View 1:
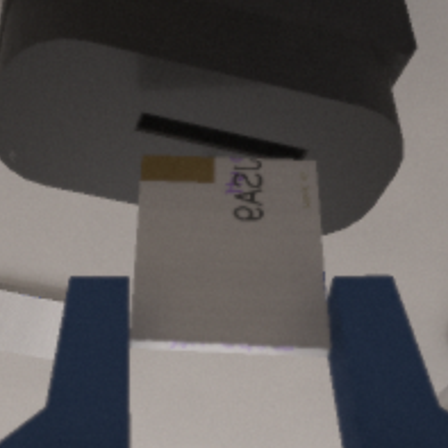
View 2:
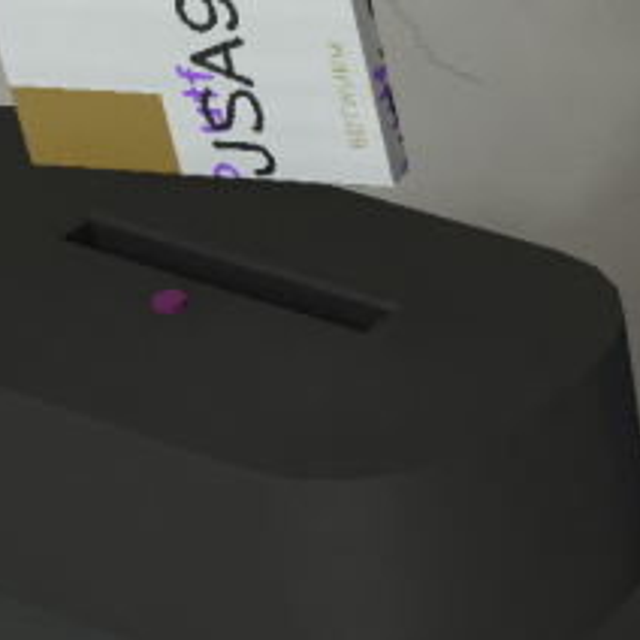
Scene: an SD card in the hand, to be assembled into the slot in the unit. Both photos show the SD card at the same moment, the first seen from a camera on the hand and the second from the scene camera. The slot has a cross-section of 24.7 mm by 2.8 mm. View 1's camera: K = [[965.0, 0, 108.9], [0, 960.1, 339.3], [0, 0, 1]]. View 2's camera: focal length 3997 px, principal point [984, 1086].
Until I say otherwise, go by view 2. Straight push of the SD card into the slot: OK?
Not yet. Swing the SD card's rear end 2 deg right, pivoting on its leading end. Roll it 16 deg clockwise, as seen from its rear end. Move the SD card 0.0010 m left and 0.0008 m to the near side. Then guide it straight in.
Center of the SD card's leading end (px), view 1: [227, 162]
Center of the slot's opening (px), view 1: [222, 140]
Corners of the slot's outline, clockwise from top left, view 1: [143, 114], [305, 151], [297, 164], [137, 128]
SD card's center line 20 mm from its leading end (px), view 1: [228, 272]
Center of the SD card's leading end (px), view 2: [219, 169]
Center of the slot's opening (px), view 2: [222, 269]
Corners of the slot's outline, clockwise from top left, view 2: [57, 233], [89, 213], [395, 306], [363, 328]
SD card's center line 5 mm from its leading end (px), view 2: [198, 91]
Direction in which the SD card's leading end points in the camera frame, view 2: [0.11, 0.75, 0.65]
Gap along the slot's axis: 0.0060 m
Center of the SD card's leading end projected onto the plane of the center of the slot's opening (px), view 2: [238, 260]
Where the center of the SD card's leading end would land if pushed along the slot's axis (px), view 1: [226, 133]
